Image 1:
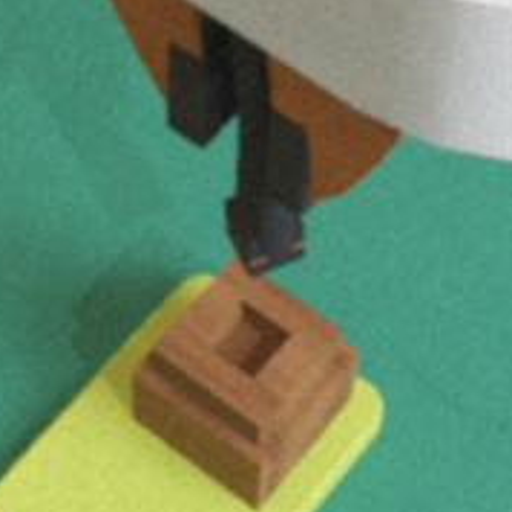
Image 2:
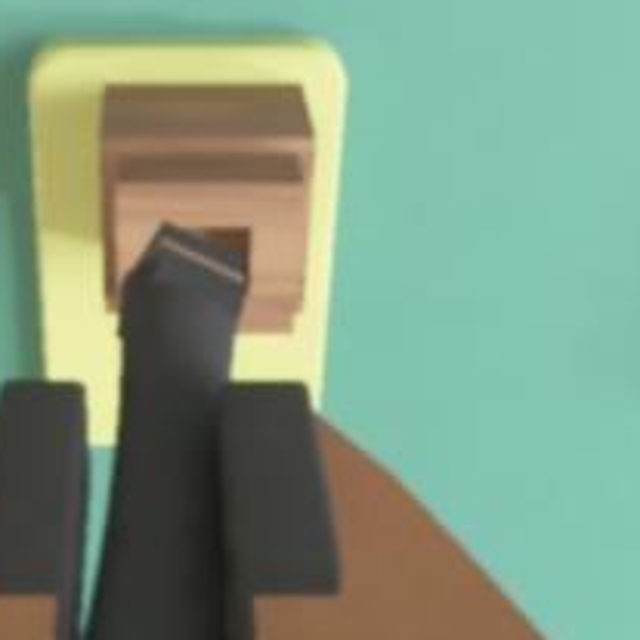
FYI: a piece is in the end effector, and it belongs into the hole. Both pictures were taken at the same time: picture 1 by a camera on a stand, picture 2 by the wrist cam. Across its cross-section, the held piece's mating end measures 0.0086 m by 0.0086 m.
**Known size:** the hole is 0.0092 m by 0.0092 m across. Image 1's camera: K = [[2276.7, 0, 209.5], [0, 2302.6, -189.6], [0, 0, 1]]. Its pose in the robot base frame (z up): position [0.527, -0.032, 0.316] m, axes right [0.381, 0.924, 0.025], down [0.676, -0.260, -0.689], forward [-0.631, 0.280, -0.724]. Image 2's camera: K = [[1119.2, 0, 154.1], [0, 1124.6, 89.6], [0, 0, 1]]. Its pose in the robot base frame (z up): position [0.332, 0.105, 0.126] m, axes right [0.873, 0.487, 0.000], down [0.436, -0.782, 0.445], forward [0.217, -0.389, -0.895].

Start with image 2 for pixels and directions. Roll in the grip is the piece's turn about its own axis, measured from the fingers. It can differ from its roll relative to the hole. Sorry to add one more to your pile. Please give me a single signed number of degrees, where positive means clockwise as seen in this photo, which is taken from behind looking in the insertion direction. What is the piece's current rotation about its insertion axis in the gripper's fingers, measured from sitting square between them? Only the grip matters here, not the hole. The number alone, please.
28.1

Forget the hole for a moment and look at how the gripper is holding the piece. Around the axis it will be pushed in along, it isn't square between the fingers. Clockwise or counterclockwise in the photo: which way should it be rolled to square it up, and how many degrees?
counterclockwise, 28.1 degrees

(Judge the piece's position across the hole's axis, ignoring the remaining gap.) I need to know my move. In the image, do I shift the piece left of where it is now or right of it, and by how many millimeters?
Right of it, 2.7 mm

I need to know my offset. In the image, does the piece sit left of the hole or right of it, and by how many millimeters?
Left of it, 2.7 mm

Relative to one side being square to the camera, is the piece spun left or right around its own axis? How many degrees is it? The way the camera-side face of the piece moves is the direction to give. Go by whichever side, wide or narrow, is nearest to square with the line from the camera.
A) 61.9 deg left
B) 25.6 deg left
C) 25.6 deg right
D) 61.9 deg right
C

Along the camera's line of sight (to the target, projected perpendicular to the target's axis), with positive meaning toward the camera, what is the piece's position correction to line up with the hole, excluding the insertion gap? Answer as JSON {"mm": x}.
{"mm": -7.7}

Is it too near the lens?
Yes

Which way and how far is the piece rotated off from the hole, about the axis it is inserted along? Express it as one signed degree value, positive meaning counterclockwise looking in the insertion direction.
-28.1°

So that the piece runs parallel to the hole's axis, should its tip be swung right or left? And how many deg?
left, 3.6 deg

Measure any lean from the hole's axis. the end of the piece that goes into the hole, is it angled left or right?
right

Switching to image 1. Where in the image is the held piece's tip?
(265, 246)

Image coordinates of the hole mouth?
(247, 338)

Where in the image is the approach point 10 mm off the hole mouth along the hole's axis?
(250, 300)

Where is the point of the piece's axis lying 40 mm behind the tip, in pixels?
(261, 67)

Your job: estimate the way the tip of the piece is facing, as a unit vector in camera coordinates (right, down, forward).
[0.03, 0.71, 0.70]

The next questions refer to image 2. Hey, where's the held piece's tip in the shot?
(182, 268)

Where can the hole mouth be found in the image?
(208, 262)

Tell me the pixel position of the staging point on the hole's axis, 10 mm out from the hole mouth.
(212, 320)

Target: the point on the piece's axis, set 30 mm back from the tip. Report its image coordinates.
(165, 516)

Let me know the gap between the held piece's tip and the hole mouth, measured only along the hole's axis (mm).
11.7 mm

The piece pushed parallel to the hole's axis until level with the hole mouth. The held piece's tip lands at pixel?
(179, 203)

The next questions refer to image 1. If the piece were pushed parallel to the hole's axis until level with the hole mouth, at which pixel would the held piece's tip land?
(261, 290)
